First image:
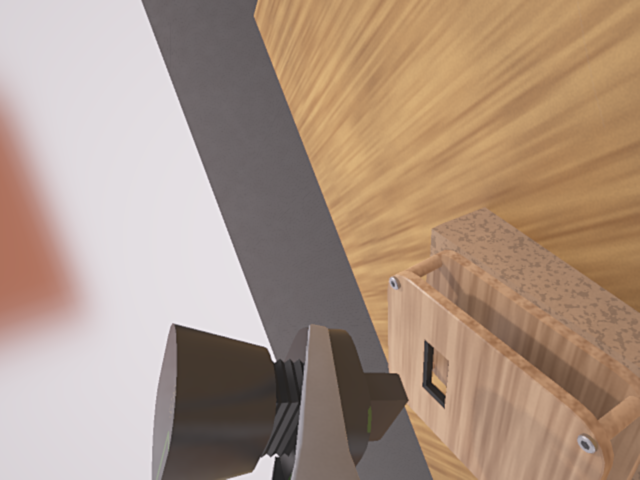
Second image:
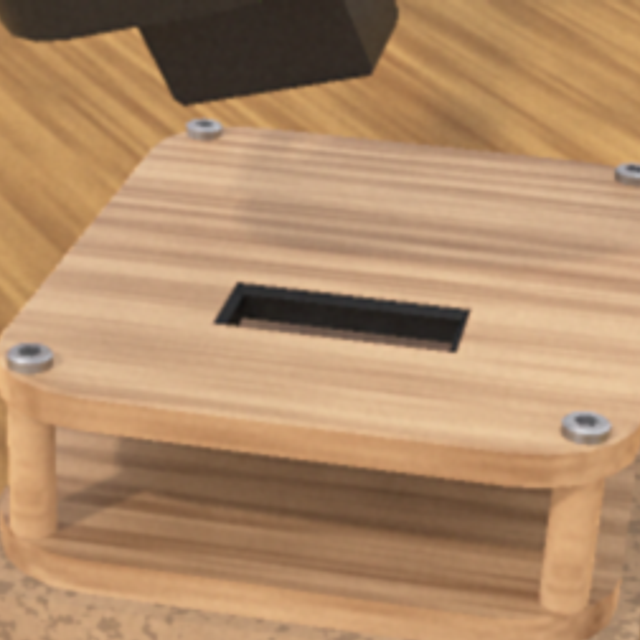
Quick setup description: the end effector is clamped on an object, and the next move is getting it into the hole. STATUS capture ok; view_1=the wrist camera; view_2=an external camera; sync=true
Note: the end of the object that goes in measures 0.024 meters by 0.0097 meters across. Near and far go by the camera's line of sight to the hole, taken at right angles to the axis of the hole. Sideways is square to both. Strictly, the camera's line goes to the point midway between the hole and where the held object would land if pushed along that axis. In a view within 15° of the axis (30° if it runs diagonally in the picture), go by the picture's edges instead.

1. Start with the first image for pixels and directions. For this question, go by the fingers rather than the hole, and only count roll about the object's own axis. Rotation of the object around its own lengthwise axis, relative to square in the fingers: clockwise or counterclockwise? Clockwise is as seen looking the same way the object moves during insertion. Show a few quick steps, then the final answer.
Across its tip, its midline runs from (385, 395) to (394, 420)
Square in the fingers, that would run from (384, 398) to (395, 417)
So it's rolled about 17° clockwise
So: clockwise
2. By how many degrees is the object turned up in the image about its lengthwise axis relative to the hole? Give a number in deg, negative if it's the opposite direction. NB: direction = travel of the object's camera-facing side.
-11
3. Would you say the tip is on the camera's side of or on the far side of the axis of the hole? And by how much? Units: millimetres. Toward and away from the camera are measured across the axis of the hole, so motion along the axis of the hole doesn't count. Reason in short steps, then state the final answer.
The first image: tip at (389, 407), hole at (434, 374)
The second image: tip at (289, 65), hole at (343, 316)
Let g be the gap along the axis, d the offset away from the first image's camera, and s the offset downward in the first image
s ≈ 1.3 mm
In the first image it looks 17.8 mm out along the axis: 0.89 g + 0.45 d = 17.8
In the second image it looks -7.4 mm across the axis (right is positive): 0.78 d + 0.62 s = -7.4
Solving: g = 25.3 mm, d = -10.5 mm
So: 10.5 mm to the camera's side
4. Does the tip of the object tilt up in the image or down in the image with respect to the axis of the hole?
down
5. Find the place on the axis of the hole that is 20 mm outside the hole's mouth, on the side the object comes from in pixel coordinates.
(390, 402)
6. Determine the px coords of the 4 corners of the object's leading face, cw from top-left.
(399, 374), (409, 400), (380, 439), (372, 414)
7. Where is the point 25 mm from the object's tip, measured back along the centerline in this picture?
(317, 408)
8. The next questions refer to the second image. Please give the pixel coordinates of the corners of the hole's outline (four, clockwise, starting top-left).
(243, 286), (461, 311), (448, 348), (222, 321)
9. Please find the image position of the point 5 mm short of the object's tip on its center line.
(271, 25)
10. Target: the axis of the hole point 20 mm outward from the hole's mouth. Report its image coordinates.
(354, 138)
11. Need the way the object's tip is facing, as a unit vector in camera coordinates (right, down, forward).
[0.39, 0.66, 0.64]
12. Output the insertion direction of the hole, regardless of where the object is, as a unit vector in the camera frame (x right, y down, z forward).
[-0.03, 0.85, 0.52]
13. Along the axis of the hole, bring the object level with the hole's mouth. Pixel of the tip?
(279, 286)
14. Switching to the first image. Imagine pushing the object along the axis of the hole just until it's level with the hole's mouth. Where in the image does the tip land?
(448, 370)
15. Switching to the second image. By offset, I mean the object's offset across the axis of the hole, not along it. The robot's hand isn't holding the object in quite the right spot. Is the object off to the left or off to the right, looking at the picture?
It's off to the left.
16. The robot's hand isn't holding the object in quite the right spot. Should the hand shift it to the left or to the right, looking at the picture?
It should shift it to the right.
